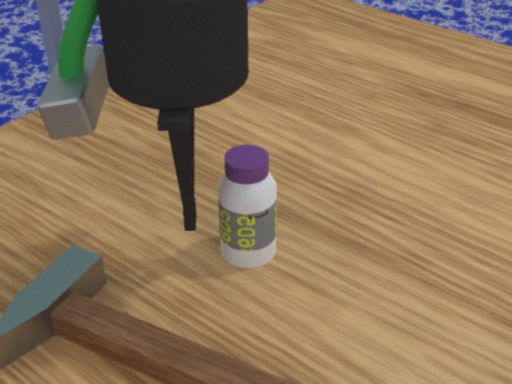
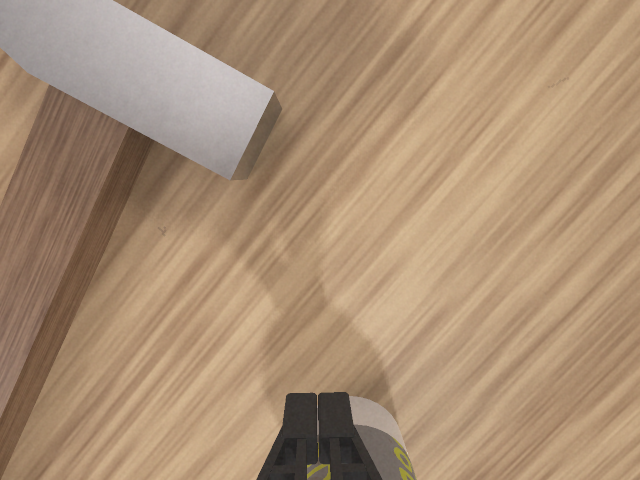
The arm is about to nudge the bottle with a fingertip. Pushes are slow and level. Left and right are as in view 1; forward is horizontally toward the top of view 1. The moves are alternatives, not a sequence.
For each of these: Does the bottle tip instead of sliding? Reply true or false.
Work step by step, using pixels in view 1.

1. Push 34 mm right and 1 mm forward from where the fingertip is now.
Center of mass: (247, 209)
Path: (190, 223) to (242, 222)
The push is 32 mm up, and the edge of the base is 19 mm past the center of mass.
Tipping takes table friction over about 0.6, and most tables have less.
Answer: false

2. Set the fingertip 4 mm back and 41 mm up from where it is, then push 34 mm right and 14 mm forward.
Center of mass: (247, 209)
Path: (185, 176) to (242, 163)
The push is 73 mm up, and the edge of the base is 19 mm past the center of mass.
Tipping takes table friction over about 0.3, and most tables have more.
Answer: true
